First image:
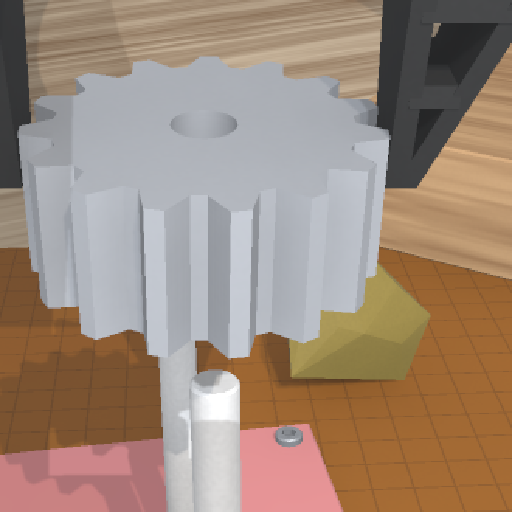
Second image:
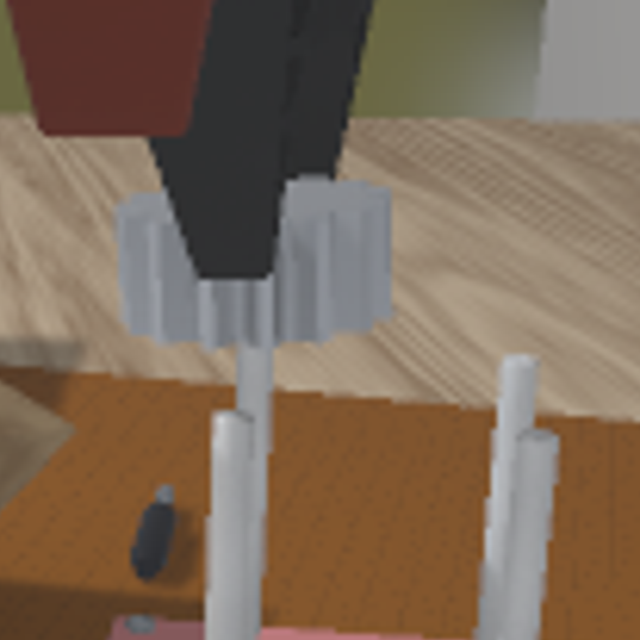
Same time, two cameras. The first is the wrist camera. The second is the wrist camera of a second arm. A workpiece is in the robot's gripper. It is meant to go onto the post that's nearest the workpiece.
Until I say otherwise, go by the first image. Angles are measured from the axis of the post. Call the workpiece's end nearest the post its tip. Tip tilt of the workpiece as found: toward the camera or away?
As found, the tip is tilted 5° away from the camera.
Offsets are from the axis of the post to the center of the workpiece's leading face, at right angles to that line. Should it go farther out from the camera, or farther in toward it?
Farther in toward the camera, 2.4 mm.
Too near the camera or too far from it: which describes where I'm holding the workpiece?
Too far from it.
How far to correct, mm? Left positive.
-0.8 mm
